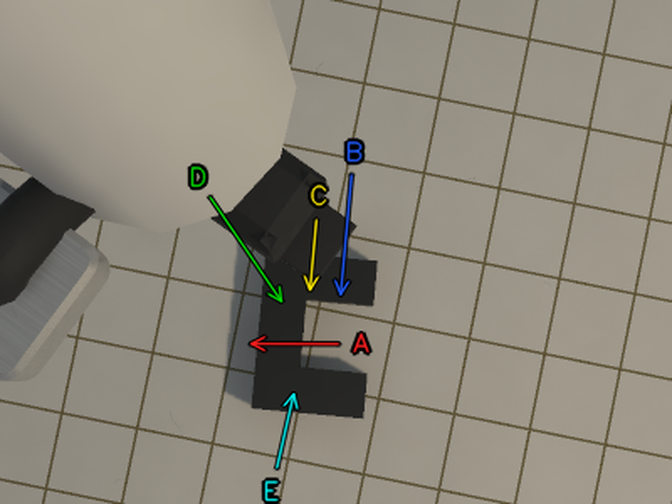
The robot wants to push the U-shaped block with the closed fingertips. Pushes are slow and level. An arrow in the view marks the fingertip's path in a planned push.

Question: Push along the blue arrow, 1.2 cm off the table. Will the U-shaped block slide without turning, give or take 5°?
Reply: No.
